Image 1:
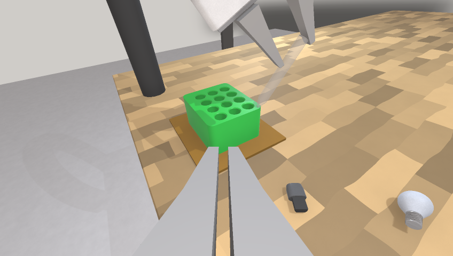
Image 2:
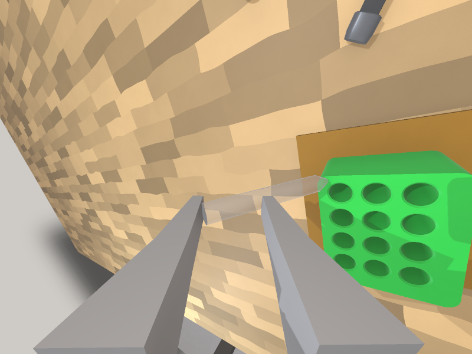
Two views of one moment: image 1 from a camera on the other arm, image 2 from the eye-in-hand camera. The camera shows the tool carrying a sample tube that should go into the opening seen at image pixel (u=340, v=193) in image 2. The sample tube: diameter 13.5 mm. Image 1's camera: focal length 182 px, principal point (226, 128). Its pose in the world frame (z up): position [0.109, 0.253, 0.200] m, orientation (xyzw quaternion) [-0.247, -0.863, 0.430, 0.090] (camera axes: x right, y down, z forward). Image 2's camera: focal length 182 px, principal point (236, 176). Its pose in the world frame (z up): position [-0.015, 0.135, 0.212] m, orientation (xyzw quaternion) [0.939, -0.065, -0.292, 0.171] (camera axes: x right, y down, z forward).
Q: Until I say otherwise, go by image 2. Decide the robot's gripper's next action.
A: Tilt the sample tube's tail end 33 deg right, pivoting on its tip. Shift the sample tube 12.0 mm right and 8.9 mm farther from the camera. Then slide it straight in.
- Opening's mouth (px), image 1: (247, 105)
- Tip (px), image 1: (257, 106)
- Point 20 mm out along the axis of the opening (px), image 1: (248, 93)
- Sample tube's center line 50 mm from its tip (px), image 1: (277, 76)
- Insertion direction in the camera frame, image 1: [0.06, 0.79, 0.61]
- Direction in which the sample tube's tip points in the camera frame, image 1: [-0.48, 0.78, 0.41]
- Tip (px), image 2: (326, 180)
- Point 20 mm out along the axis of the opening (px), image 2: (337, 205)
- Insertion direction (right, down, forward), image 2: [0.53, -0.36, 0.77]
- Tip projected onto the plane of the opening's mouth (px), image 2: (326, 180)
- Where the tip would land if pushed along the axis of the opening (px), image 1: (257, 107)
